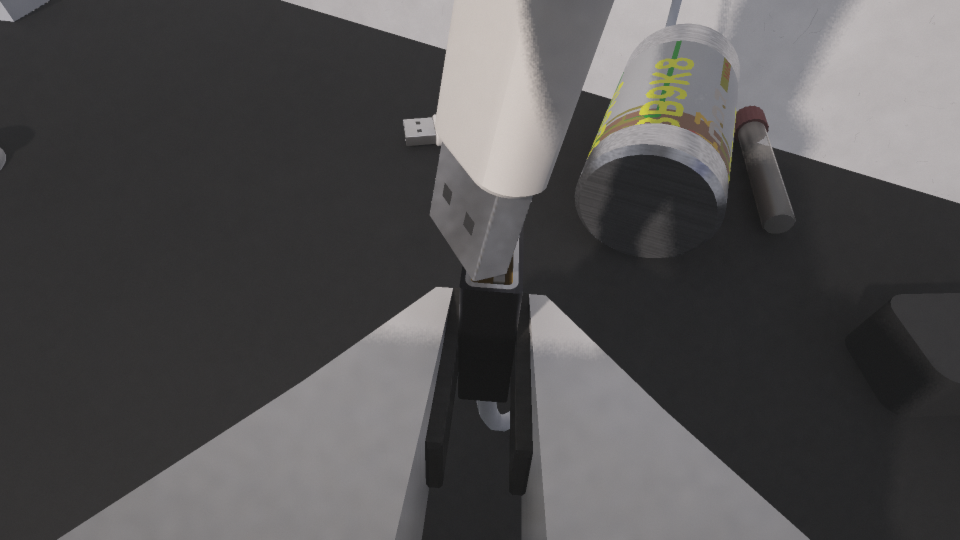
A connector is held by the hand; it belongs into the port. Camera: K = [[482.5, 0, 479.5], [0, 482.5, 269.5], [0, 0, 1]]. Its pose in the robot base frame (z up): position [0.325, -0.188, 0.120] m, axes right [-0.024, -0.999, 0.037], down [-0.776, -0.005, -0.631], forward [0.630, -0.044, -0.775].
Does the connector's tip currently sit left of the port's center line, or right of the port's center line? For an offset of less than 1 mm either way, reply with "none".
Left

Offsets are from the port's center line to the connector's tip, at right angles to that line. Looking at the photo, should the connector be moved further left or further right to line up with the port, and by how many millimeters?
Further right, 3 mm

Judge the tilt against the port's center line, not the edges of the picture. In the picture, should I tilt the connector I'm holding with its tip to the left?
No

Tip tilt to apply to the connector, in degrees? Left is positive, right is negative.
-9.6°

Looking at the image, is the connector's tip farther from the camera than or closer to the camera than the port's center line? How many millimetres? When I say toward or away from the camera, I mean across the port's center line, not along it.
3 mm closer

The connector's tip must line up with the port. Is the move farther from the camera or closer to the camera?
Farther

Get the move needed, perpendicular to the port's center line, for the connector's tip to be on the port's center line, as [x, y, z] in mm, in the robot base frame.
[2.5, -3.6, -0.4]

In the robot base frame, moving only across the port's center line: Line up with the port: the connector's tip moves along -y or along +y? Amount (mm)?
4 mm -y

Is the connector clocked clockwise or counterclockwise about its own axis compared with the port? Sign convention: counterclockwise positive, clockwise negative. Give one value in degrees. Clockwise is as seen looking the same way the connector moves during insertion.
32.7

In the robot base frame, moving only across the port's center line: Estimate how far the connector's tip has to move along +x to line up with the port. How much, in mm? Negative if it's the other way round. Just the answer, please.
2

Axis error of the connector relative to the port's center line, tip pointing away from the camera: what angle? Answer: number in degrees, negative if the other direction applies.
0.7

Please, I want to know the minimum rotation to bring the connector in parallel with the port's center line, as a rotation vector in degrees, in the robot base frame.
[-9, 1, 1]

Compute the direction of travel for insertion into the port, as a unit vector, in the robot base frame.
[-0.13, 0.01, -0.99]
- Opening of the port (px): (494, 249)
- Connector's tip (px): (466, 243)
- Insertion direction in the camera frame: [-0.04, 0.73, 0.68]
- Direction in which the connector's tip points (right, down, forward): [-0.20, 0.70, 0.68]
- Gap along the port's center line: 3 mm
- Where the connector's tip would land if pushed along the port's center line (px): (465, 262)
